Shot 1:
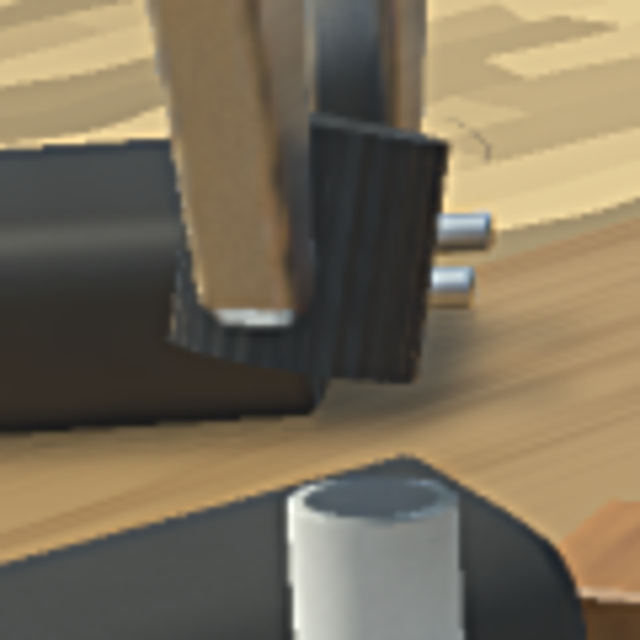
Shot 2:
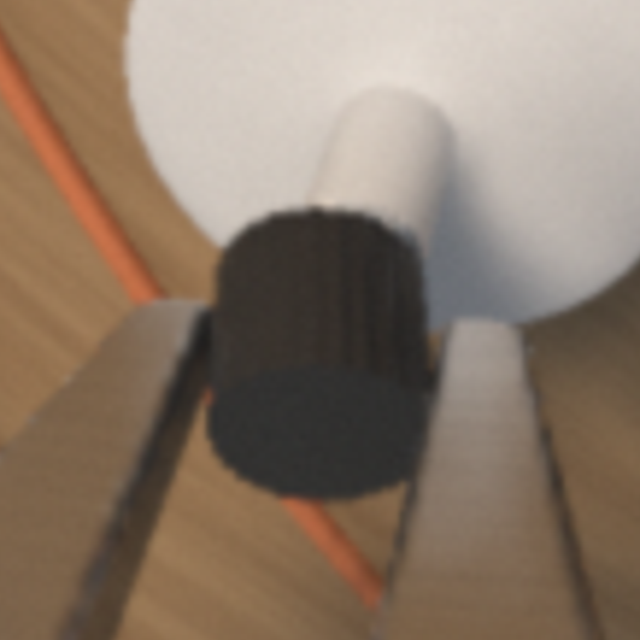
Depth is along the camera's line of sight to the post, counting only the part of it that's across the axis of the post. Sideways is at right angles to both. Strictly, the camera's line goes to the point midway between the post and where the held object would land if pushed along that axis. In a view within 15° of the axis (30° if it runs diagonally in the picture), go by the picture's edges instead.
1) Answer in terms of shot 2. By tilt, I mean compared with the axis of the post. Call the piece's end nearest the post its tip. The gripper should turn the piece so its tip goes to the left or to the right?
So the tip goes to the right.
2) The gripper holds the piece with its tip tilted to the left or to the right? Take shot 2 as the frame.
The tip is tilted to the left.
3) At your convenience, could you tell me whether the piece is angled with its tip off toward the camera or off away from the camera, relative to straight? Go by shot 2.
Toward
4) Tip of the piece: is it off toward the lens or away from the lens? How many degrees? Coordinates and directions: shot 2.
Toward the lens, 4°
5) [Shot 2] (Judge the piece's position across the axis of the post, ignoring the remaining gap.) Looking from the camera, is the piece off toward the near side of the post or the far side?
Near side
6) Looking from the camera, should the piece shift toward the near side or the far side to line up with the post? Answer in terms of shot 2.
Far side
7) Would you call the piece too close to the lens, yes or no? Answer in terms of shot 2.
Yes
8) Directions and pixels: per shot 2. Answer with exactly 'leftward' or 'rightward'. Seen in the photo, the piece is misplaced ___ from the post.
leftward
